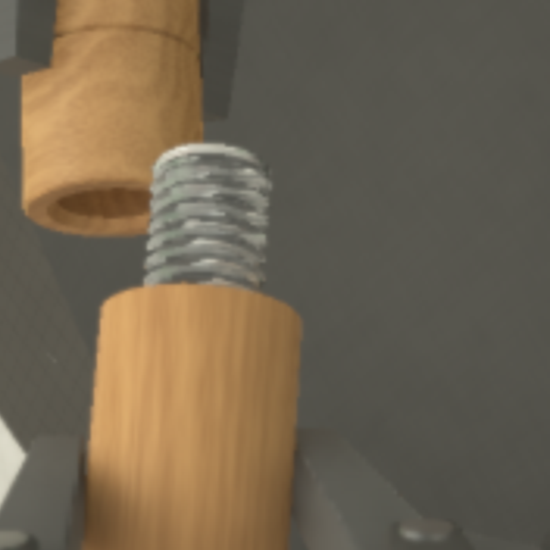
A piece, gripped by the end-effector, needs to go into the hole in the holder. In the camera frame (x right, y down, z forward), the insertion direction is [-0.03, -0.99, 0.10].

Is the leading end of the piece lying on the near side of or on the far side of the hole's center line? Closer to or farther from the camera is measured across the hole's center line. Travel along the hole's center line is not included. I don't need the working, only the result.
near side
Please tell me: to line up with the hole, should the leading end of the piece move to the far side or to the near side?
far side
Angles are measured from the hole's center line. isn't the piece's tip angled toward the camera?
no
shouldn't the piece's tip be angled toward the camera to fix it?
yes
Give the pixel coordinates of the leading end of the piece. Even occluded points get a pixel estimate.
(212,169)
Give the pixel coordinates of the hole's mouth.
(114,210)
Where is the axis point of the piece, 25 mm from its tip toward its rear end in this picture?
(198,349)
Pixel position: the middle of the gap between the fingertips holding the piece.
(186,470)
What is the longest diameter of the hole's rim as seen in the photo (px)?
115 px
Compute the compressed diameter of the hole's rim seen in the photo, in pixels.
36 px
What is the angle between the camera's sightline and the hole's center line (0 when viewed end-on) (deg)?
72°
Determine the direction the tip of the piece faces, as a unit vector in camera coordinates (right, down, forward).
[0.08, -0.98, 0.21]
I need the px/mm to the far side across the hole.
2.1
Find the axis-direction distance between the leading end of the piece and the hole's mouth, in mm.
1.8 mm
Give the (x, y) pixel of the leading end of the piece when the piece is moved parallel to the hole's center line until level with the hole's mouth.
(211,156)
